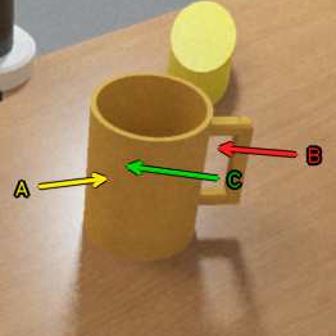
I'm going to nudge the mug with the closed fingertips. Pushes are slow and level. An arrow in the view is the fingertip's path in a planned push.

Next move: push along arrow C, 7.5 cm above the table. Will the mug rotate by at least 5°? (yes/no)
yes

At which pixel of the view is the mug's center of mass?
(153, 174)

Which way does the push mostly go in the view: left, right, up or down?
left

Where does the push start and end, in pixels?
From (216, 178) to (129, 166)
